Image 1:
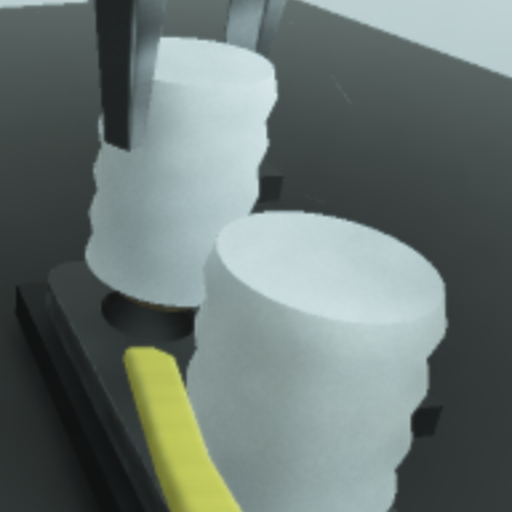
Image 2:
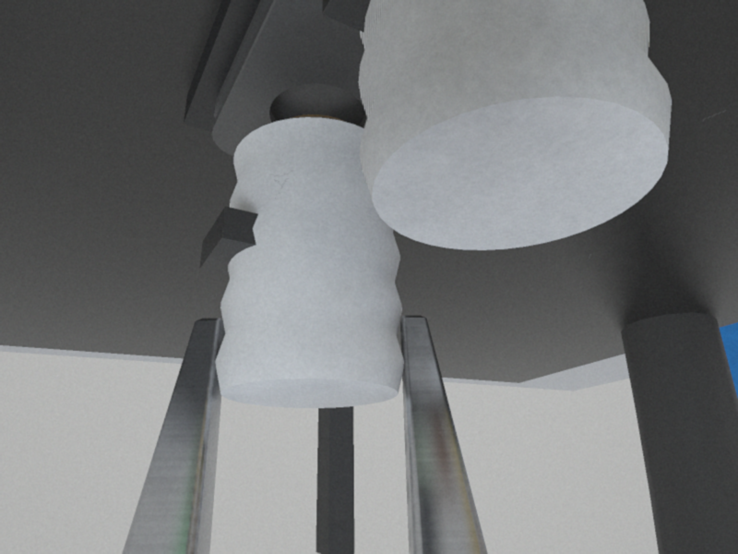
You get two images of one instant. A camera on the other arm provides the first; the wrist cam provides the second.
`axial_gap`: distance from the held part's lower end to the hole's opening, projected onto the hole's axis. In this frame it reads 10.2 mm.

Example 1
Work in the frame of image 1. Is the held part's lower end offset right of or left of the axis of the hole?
Right
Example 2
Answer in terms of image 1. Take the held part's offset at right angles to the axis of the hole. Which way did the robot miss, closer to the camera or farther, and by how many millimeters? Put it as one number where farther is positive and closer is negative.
-1 mm
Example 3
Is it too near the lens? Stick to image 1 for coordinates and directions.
Yes
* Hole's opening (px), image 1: [148, 313]
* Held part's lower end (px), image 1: [159, 285]
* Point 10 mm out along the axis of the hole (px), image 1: [152, 282]
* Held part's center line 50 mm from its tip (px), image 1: [183, 110]
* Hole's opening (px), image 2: [318, 117]
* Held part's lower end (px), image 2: [316, 144]
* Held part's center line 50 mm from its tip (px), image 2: [312, 336]
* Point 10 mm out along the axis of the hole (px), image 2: [317, 149]
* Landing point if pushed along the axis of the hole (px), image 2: [317, 112]
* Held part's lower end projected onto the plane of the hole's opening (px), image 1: [154, 317]
